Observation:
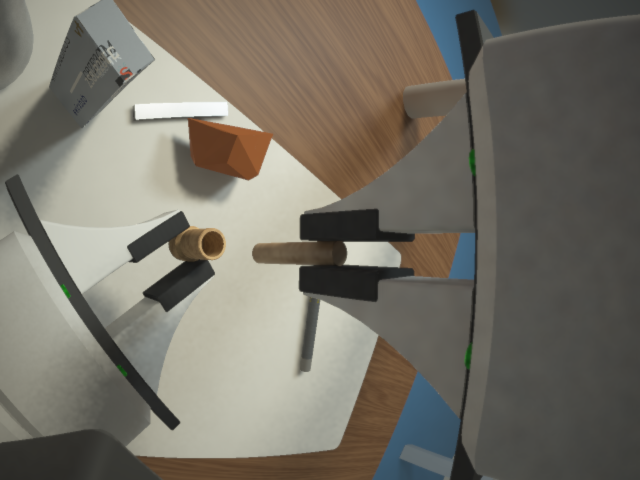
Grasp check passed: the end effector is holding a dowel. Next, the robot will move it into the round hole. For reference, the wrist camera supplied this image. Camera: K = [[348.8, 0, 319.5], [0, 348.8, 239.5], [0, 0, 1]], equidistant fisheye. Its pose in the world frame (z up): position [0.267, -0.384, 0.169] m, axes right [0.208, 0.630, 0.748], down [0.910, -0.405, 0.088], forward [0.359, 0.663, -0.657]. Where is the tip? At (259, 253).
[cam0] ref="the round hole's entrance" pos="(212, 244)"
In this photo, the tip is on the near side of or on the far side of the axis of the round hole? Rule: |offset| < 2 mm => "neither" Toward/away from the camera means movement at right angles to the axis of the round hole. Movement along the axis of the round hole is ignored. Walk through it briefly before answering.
Tip at (259, 253), round hole at (212, 244)
Gap along the axis ≈ 17.1 mm
Pushed straight in, it lands at (235, 252)
Its miss has a component of 23.0 px to the far side
Scale that way ≈ 2.11 px/mm
Offset = 23.0 / 2.11 = 10.9 mm
Final answer: Far side
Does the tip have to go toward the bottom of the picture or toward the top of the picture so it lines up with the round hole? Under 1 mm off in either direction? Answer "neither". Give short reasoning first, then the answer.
Tip at (259, 253), round hole at (212, 244)
Gap along the axis ≈ 17.1 mm
Pushed straight in, it lands at (235, 252)
Its miss has a component of 7.4 px toward the bottom of the picture
Scale that way ≈ 2.48 px/mm
Offset = 7.4 / 2.48 = 3.0 mm
Final answer: Up
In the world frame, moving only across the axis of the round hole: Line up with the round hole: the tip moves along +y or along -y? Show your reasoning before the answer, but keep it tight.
Move toward the bottom of the picture ≈ -3.0 mm, along [0.89, -0.44, 0.09]
Move to the far side ≈ -10.9 mm, along [0.44, 0.90, 0.05]
y: -3.0 × -0.44 + -10.9 × 0.9 = -8.5 mm
Final answer: -y
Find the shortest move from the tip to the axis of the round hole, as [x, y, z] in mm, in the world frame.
[-7.5, -8.5, -0.8]
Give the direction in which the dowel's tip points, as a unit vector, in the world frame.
[0.10, -0.06, -0.99]
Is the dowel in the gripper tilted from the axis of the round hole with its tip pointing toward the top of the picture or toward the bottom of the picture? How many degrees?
2 deg down
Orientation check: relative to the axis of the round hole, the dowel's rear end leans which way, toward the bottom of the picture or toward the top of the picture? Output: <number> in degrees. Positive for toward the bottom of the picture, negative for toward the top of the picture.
-2
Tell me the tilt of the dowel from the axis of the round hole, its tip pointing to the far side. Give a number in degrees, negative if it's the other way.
-3
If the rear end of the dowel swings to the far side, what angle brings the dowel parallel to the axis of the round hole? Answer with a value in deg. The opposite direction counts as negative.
-3
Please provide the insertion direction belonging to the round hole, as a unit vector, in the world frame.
[0.10, 0.00, -0.99]
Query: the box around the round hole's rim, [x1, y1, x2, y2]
[201, 231, 223, 257]
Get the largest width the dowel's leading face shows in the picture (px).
20
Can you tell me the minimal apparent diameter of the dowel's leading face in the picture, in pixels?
16
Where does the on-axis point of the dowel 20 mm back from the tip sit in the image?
(298, 253)
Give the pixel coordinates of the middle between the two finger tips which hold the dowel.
(321, 253)
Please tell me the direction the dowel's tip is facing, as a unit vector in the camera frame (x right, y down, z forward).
[-0.76, 0.03, 0.65]
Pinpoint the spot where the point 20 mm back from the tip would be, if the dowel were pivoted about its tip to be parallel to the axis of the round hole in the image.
(295, 254)
